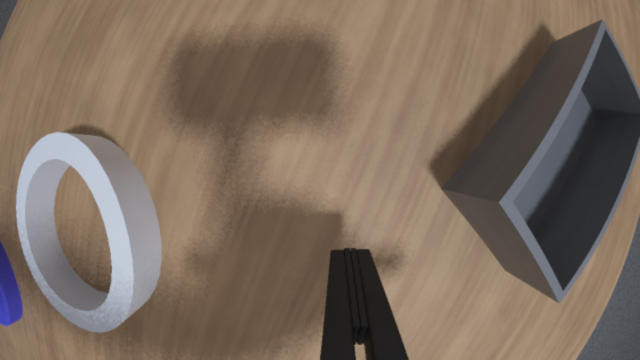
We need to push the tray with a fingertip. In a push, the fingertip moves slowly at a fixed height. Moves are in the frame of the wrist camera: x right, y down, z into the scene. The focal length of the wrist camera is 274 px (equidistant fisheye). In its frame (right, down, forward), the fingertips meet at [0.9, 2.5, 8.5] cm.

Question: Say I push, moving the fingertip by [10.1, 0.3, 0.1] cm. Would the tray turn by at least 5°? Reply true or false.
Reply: true

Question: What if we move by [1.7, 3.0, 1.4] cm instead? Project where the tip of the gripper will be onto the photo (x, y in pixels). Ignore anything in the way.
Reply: [384, 315]
